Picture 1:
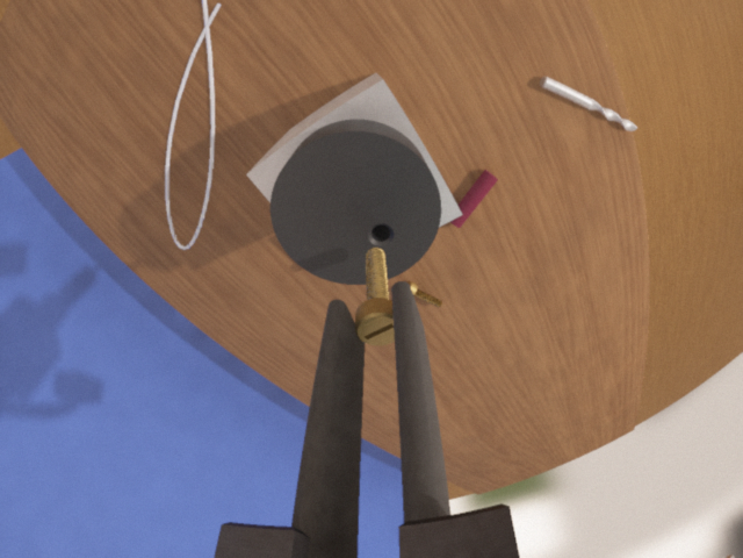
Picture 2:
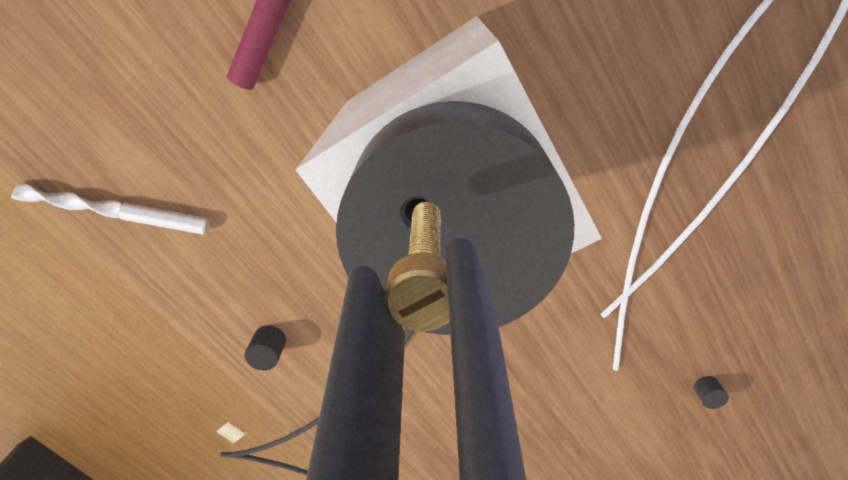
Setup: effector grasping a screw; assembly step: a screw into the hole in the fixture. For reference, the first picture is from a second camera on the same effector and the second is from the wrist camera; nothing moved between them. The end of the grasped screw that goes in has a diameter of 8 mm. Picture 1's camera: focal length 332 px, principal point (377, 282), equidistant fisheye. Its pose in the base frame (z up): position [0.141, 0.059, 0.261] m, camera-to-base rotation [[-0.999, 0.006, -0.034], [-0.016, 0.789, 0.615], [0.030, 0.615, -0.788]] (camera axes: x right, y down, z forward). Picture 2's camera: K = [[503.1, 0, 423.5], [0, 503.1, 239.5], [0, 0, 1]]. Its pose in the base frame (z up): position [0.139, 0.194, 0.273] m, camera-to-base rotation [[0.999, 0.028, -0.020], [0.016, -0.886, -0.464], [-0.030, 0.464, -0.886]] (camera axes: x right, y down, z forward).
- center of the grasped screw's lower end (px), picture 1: (375, 255)
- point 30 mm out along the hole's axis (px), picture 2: (414, 263)
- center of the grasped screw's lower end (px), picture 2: (426, 214)
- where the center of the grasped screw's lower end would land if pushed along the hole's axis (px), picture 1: (374, 243)
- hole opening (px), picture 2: (418, 213)
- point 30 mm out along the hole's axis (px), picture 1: (384, 276)
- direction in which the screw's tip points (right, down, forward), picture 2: [0.03, -0.46, 0.89]
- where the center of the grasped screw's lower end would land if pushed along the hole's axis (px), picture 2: (427, 200)
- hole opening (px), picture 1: (381, 235)
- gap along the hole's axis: 9.6 mm
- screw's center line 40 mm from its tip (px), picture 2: (422, 293)
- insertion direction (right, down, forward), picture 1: [-0.03, -0.61, 0.79]

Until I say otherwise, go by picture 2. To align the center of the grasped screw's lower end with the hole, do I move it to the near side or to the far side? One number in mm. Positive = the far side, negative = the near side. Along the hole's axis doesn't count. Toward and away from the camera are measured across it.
4.4

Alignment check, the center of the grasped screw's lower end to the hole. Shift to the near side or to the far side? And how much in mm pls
far side, 4.4 mm

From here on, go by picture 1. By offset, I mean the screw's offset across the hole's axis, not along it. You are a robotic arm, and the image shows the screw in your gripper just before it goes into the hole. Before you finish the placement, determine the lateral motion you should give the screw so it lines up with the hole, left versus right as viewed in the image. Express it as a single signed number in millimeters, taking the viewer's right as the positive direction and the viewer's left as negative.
+2.9 mm

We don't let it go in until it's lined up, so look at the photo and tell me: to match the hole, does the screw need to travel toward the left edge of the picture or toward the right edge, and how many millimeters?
Toward the right edge, 2.9 mm
